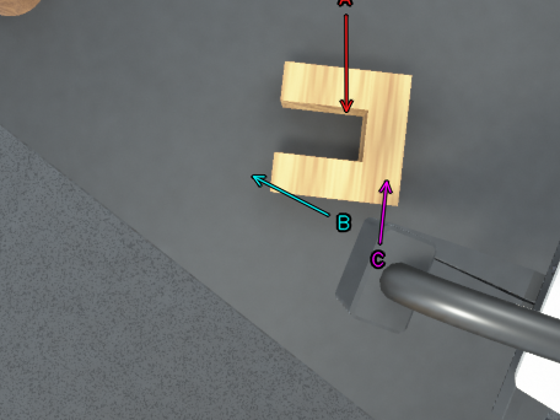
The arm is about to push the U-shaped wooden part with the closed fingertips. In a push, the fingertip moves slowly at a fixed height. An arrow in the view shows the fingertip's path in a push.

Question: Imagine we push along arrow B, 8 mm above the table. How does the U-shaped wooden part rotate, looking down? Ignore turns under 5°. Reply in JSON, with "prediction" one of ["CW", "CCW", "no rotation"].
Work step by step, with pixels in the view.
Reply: The push goes from (328, 215) to (253, 176).
In the view, it goes mostly left.
The center of mass is at (346, 136).
The push's line passes below the center of mass.
Pushing left, below the center of mass, turns it clockwise.
Answer: {"prediction": "CW"}
